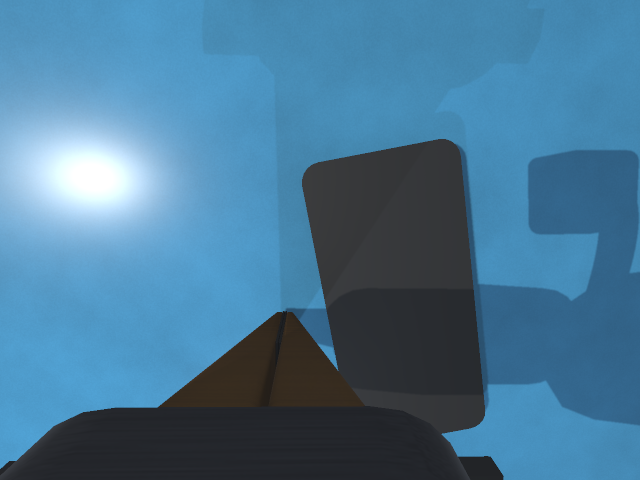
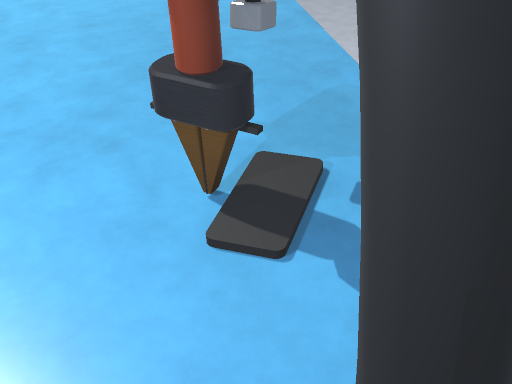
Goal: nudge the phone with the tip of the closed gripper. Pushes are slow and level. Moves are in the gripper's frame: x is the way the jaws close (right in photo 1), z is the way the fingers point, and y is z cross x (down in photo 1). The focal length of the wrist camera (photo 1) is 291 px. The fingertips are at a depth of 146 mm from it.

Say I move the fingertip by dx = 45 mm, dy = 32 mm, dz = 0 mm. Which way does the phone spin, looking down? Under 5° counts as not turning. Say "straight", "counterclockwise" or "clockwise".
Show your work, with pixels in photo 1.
The push goes from (285, 325) to (371, 381).
In photo 1, it goes mostly right.
The center of mass is at (398, 304).
The push's line passes below the center of mass.
Pushing right, below the center of mass, turns it counterclockwise.
Answer: counterclockwise

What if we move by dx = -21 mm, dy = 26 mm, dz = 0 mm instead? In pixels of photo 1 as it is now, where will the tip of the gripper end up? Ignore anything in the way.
(243, 372)

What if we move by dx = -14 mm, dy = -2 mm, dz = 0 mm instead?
(256, 322)
